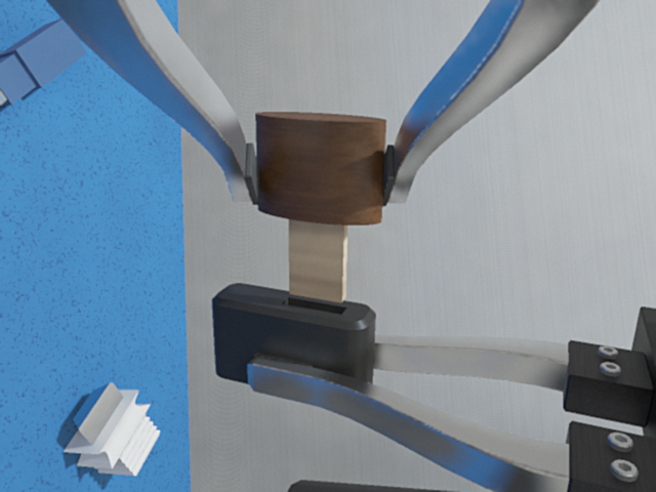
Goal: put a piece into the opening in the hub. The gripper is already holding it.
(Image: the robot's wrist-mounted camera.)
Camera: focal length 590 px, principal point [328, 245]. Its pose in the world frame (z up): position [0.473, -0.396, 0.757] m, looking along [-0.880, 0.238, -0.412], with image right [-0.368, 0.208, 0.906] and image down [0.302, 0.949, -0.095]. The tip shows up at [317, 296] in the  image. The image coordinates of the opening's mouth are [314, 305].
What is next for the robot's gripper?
Move the piece 0.07 cm to the left. Then push it straight in.
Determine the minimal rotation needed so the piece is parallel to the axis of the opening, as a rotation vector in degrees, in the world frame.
[0, 0, 0]
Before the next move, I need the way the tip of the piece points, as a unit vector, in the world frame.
[0.00, 0.97, -0.24]
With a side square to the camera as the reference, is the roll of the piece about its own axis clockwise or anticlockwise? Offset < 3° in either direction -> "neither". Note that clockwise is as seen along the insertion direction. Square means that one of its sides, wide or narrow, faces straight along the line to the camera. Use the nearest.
clockwise
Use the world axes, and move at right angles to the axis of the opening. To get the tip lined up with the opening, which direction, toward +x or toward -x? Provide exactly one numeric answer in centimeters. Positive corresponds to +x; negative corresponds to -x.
-0.01
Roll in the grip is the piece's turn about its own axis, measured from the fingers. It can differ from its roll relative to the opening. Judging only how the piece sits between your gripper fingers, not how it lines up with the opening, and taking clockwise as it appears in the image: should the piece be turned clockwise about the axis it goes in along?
No
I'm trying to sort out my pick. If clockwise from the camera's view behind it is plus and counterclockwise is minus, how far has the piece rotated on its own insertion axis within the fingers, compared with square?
21°
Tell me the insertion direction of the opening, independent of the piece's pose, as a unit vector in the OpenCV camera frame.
[-0.01, 0.94, 0.33]
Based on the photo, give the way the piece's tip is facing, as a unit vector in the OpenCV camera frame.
[-0.02, 0.94, 0.33]
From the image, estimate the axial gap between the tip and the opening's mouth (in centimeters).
0.24 cm
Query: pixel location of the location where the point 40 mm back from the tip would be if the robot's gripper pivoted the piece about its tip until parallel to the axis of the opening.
[318, 118]
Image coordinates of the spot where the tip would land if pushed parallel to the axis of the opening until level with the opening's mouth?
[316, 306]
